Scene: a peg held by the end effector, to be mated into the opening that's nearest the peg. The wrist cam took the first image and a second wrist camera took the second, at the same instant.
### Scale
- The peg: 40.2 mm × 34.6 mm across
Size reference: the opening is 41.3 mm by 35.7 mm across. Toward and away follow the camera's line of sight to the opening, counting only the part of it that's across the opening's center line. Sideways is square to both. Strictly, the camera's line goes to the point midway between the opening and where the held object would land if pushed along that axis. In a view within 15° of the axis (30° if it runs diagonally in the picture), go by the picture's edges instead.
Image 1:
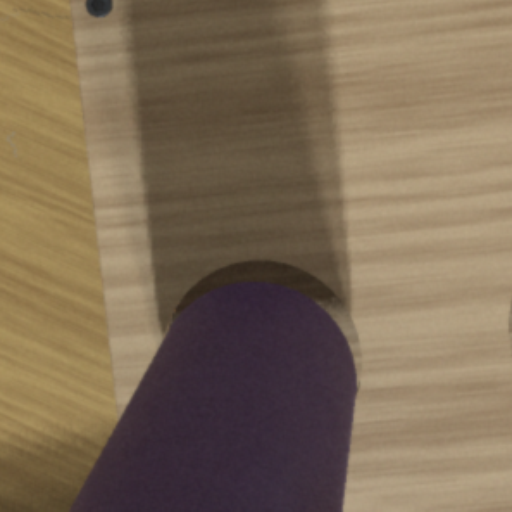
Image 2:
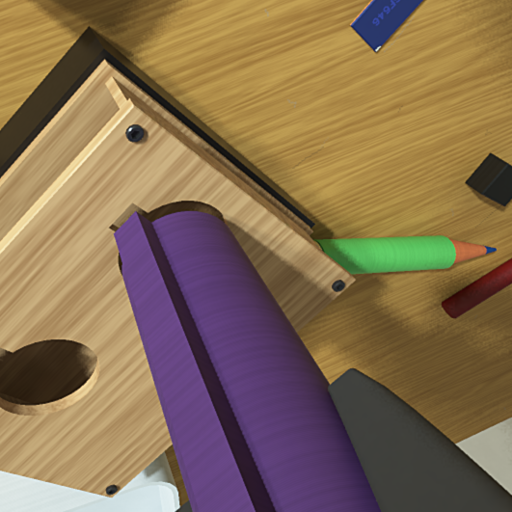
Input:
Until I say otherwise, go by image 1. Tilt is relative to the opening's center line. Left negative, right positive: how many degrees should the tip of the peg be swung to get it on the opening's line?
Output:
2°
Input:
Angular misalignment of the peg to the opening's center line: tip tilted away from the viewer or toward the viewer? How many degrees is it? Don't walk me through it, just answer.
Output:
Toward, 5°
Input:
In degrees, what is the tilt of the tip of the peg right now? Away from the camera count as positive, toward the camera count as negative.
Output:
-5°
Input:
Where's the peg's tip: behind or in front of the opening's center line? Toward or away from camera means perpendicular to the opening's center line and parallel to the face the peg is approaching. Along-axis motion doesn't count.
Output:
Behind
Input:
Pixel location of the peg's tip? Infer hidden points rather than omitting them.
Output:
(256, 377)
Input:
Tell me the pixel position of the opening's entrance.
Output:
(261, 361)
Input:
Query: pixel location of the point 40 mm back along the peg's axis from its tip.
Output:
(223, 482)
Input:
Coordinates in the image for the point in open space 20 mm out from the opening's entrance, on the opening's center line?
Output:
(246, 395)
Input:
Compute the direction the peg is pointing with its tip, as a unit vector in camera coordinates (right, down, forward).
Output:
[0.06, -0.10, 0.99]
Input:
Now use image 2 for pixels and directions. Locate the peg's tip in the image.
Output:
(179, 259)
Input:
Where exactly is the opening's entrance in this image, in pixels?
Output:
(175, 249)
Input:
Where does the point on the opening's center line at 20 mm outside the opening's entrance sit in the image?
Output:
(199, 295)
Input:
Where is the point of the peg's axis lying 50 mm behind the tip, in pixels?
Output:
(243, 399)
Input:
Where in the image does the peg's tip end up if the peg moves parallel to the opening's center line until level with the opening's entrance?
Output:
(173, 247)
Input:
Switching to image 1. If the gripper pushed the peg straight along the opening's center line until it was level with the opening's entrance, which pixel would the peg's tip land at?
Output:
(260, 368)
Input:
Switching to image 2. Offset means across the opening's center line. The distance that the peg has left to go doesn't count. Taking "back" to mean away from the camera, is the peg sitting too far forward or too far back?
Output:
too far forward
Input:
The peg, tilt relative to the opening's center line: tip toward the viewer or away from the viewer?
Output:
Away
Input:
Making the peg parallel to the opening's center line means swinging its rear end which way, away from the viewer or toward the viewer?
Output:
Away
